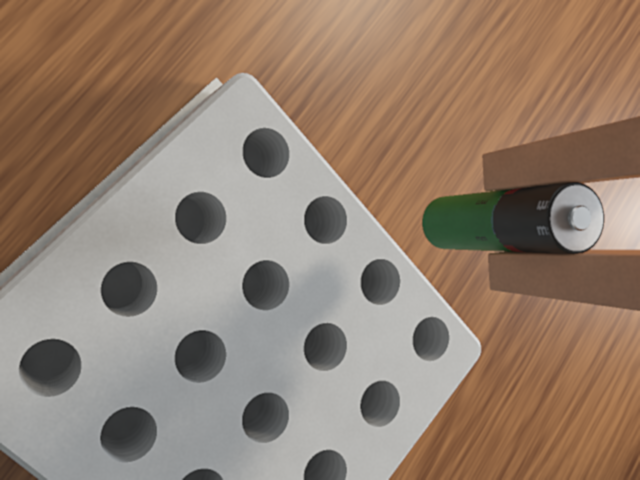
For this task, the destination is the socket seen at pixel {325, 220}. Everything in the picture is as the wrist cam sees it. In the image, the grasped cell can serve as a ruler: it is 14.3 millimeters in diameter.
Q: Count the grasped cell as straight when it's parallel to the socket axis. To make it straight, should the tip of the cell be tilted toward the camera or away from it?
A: The tip should be tilted 5° toward the camera.

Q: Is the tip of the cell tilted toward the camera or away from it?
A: away

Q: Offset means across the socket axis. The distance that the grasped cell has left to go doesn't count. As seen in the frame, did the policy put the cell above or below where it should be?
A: Below

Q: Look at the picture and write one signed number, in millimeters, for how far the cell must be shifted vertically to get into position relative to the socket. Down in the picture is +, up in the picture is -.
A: -3 mm

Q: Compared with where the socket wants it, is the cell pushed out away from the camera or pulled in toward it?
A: Pushed out

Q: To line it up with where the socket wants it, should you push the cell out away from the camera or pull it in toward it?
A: Pull in

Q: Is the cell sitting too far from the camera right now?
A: Yes
